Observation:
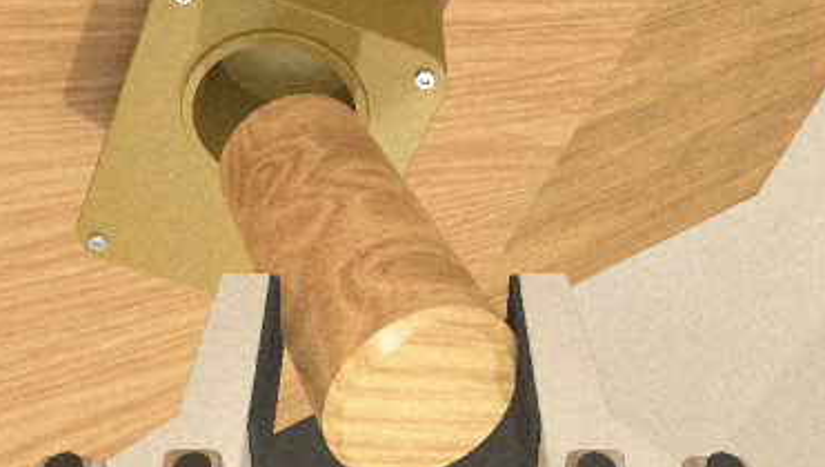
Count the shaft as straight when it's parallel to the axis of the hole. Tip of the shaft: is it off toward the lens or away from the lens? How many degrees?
Away from the lens, 7°

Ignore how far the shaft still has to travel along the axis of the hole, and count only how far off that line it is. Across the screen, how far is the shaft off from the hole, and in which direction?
5 mm to the right

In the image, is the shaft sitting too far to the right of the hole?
Yes

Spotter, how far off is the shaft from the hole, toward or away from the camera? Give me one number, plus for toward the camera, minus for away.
+1 mm

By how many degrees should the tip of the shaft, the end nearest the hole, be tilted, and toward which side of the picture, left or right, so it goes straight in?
20° to the right
